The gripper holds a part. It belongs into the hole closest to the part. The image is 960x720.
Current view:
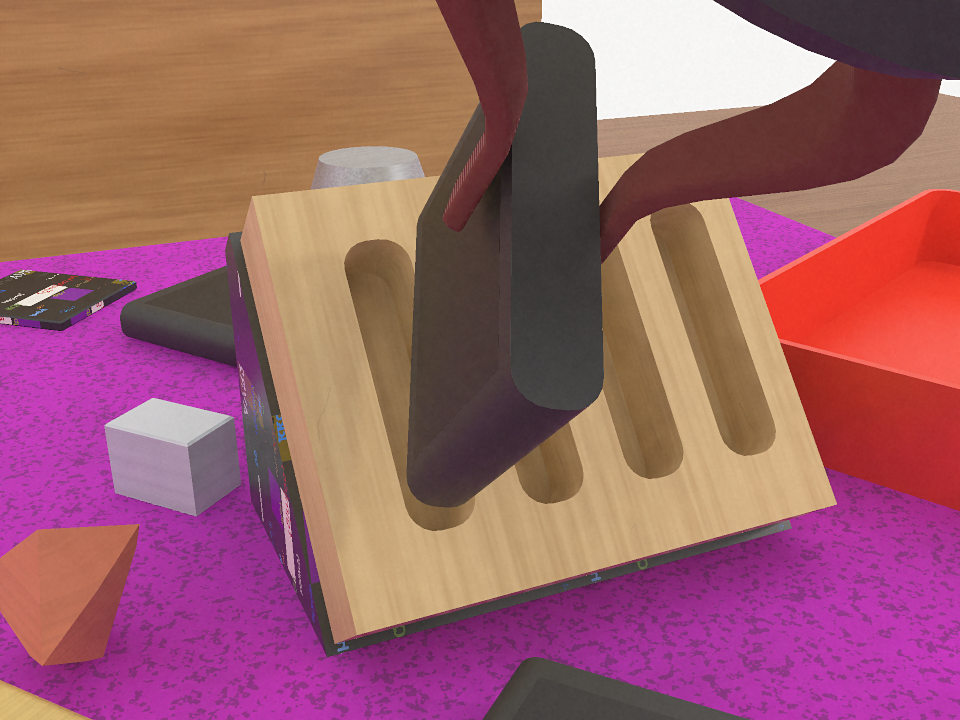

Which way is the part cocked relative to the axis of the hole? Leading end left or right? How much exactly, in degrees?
Right, 1°
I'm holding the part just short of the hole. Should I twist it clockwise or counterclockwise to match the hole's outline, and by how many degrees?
Counterclockwise, 18 degrees.
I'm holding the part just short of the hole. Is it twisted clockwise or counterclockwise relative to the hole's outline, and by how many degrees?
Clockwise, 18 degrees.
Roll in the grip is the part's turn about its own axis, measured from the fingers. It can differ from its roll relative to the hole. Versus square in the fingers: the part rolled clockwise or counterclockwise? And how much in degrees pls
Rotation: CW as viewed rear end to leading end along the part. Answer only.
Counterclockwise, 18°
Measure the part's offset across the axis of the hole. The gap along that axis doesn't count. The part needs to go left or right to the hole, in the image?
Left
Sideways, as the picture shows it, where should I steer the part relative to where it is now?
Further left
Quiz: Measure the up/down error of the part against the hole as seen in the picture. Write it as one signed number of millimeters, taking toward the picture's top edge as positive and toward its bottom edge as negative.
+1 mm
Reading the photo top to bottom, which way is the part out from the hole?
Toward the top
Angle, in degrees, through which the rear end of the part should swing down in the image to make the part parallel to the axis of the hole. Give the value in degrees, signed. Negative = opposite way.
+1
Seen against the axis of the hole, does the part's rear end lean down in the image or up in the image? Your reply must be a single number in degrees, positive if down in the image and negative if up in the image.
-1
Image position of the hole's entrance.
(408, 379)
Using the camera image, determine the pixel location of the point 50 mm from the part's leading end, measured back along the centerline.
(537, 226)
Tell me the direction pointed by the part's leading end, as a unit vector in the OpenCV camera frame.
[-0.29, 0.34, 0.90]
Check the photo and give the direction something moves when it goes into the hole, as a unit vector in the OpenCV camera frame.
[-0.31, 0.31, 0.90]
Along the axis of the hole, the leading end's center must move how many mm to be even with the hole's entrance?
18 mm
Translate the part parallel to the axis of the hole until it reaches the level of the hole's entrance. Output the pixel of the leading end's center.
(420, 377)
